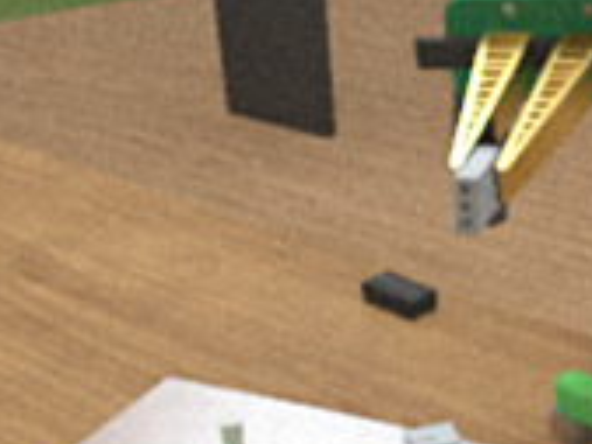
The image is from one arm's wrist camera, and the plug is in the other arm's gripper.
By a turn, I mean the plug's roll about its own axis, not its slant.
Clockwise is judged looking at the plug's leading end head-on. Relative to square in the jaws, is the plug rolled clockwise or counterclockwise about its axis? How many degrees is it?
Clockwise, 4 degrees

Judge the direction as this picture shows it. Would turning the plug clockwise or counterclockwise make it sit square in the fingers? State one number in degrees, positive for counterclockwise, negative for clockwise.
4

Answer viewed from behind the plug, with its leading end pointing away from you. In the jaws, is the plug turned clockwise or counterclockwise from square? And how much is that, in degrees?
Counterclockwise, 4 degrees

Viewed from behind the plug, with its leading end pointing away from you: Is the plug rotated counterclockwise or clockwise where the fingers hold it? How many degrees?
Counterclockwise, 4 degrees
